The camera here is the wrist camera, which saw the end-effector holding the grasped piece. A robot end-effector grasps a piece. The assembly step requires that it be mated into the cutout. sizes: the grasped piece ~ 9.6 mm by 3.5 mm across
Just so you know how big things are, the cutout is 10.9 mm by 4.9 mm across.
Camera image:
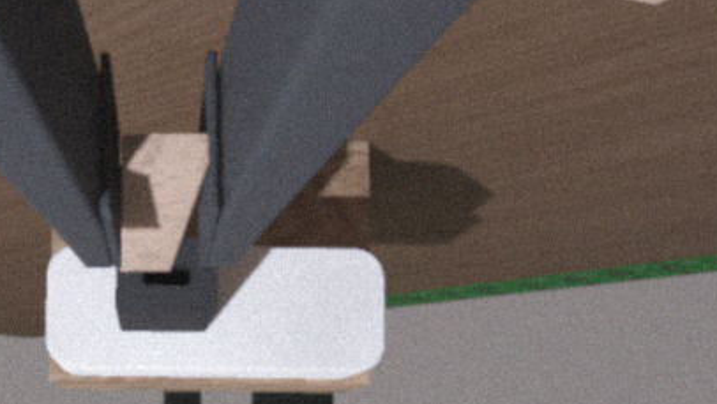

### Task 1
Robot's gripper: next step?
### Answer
Shift the piece 5 mm to the right and 4 mm toward the top of the picture. Then push it straight in.

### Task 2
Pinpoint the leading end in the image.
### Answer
(145, 261)

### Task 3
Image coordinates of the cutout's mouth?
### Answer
(166, 274)

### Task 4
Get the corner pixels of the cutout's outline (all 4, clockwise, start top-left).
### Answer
(142, 263), (191, 264), (191, 285), (142, 285)

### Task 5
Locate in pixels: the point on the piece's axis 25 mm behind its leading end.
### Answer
(149, 237)

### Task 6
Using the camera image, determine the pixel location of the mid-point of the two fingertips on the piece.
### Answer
(160, 203)

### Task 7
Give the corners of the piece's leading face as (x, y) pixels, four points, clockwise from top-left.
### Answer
(119, 252), (170, 252), (171, 271), (119, 271)

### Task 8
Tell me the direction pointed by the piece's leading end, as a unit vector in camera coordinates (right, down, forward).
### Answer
[-0.03, 0.06, 1.00]

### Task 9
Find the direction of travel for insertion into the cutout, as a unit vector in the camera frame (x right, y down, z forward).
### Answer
[0.00, 0.10, 1.00]

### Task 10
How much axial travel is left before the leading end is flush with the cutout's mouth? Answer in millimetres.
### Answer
Hard to tell from nearly end-on: roughly 22 to 45 mm. A look from the side would settle it.

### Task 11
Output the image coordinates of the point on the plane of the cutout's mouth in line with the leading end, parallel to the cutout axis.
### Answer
(145, 292)

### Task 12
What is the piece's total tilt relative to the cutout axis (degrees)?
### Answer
2
